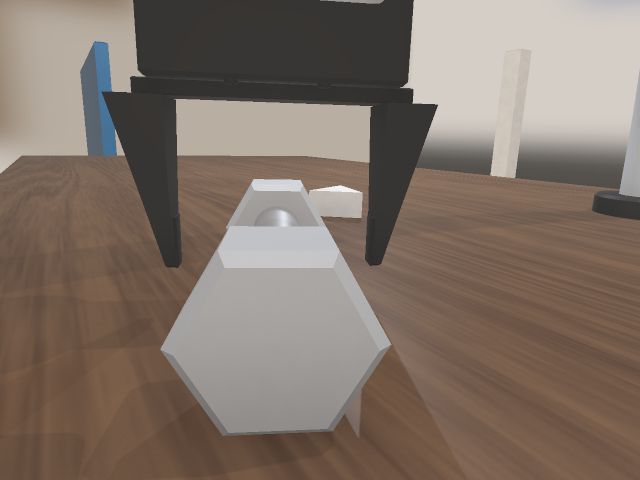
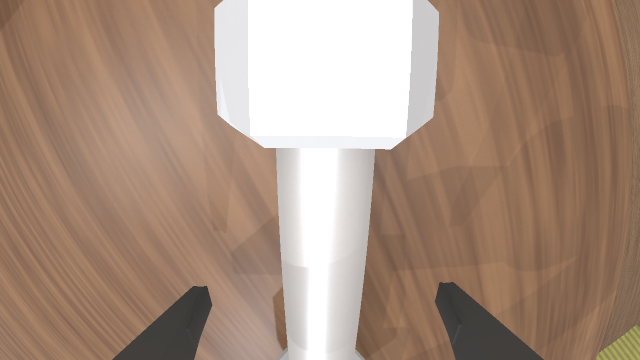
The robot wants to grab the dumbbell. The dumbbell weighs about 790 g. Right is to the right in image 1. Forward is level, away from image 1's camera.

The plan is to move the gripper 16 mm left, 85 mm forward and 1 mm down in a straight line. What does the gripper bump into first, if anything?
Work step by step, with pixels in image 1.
Path of the gripper's tip: [276, 263] to [263, 226]
Height above the table: 16 mm to 15 mm
Nothing is in the way.
Answer: Nothing
